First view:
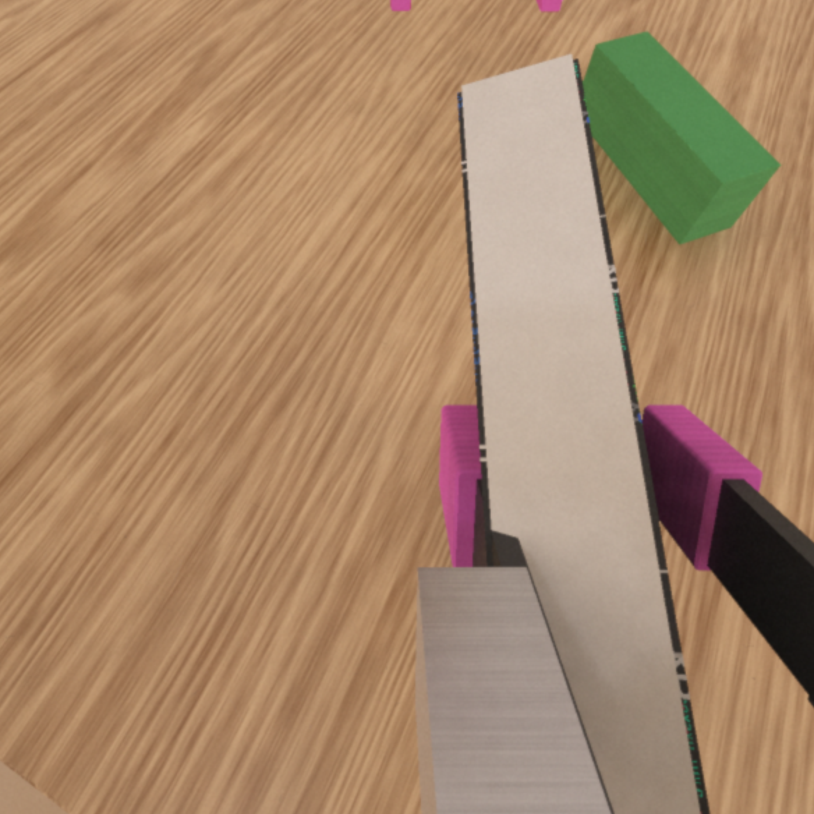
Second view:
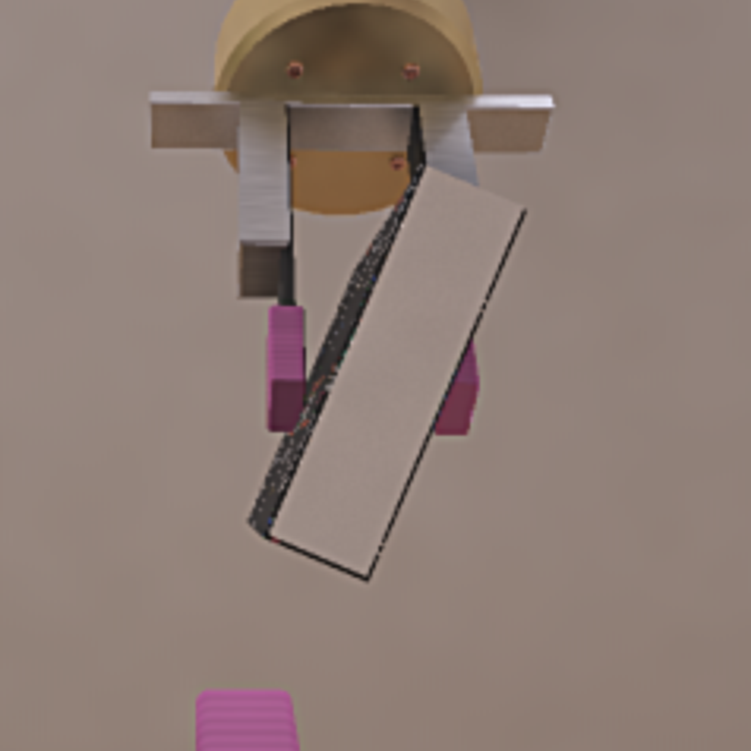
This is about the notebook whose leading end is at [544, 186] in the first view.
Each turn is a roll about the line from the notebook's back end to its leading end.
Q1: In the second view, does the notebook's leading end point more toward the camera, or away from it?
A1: Toward

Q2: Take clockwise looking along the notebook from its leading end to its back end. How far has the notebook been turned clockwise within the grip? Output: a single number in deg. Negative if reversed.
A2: 22

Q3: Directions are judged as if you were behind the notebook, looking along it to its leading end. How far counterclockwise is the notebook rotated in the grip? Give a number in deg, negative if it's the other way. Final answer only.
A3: 22

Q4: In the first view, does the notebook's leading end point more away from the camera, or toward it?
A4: Away

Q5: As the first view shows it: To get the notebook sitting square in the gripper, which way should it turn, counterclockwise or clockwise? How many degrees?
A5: Clockwise, 22°
